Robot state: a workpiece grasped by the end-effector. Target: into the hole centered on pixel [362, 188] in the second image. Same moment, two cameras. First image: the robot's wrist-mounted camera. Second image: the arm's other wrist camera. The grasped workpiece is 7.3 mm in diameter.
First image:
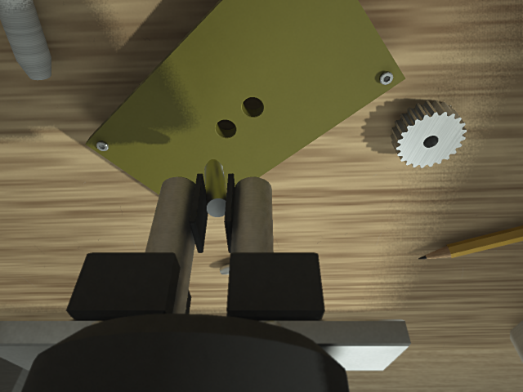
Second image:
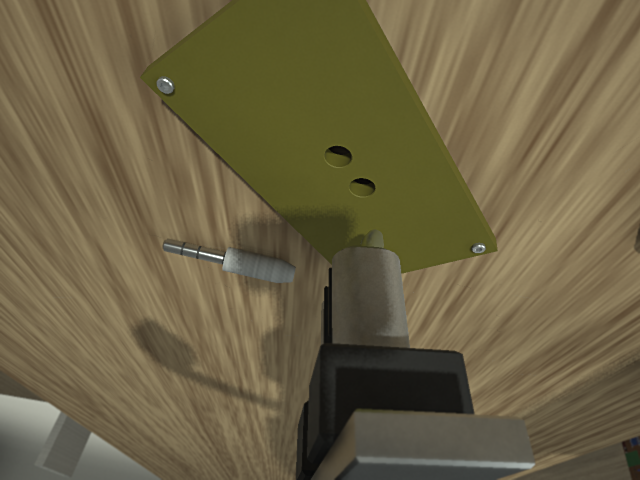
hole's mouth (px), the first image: [225, 129]
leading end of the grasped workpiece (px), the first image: [213, 164]
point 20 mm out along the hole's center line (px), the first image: [221, 157]
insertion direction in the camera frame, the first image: [0.00, -0.68, 0.73]
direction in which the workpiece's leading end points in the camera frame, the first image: [-0.16, -0.51, 0.84]
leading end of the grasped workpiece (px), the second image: [375, 235]
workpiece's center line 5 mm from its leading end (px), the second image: [372, 245]
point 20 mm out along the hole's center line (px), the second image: [357, 233]
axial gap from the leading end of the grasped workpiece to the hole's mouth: 16 mm
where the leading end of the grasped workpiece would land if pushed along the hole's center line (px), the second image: [378, 199]
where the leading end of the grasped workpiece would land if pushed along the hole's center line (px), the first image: [217, 142]
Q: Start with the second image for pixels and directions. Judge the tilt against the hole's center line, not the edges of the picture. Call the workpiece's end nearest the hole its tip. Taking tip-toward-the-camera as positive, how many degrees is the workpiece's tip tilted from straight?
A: -11 degrees
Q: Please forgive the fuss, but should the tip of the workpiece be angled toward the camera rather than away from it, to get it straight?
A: Yes
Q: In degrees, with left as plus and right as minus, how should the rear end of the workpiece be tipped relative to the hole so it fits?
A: -10°
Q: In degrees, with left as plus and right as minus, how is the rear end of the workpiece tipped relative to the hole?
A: +10°
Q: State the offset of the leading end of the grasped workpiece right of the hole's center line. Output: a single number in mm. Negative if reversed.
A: 6
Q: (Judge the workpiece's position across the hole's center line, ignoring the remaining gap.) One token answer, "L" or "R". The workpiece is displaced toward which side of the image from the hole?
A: R
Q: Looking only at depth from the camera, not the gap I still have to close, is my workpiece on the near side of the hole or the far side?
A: It's on the far side.
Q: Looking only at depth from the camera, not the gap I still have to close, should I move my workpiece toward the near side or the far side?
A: Toward the near side.
